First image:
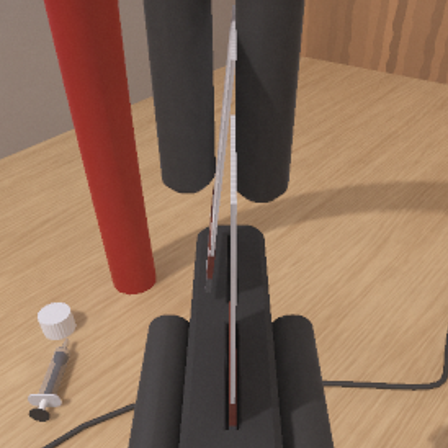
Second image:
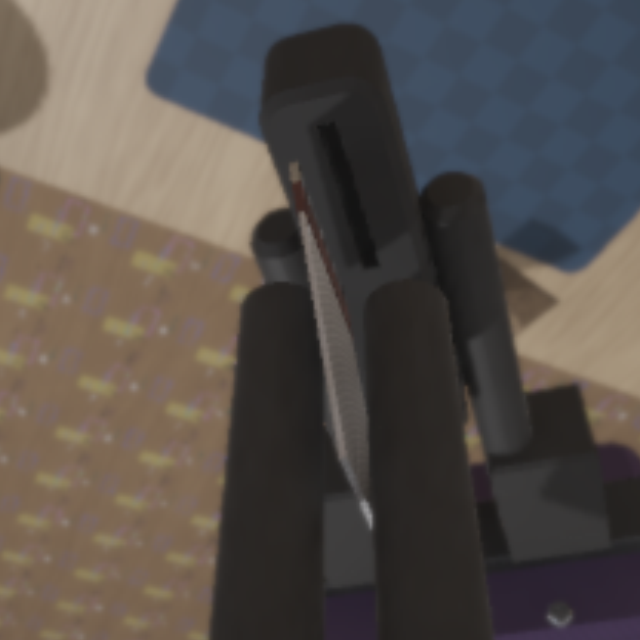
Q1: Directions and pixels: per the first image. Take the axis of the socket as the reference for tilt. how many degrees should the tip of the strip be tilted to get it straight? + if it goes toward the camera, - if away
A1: +4°
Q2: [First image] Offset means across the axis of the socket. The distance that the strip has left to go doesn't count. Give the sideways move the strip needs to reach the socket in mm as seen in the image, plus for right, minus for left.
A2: +4.9 mm
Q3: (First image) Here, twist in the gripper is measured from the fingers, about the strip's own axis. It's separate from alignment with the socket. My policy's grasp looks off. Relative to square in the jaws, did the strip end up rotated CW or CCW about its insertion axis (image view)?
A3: CCW
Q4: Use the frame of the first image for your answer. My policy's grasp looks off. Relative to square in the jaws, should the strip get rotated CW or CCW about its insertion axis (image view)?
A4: CW
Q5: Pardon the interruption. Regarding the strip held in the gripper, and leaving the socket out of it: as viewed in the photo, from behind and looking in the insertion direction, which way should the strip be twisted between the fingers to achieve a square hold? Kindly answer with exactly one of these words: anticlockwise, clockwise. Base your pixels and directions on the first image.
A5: clockwise
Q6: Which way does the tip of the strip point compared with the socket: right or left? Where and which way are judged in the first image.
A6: Left
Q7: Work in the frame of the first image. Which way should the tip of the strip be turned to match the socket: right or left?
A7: Right
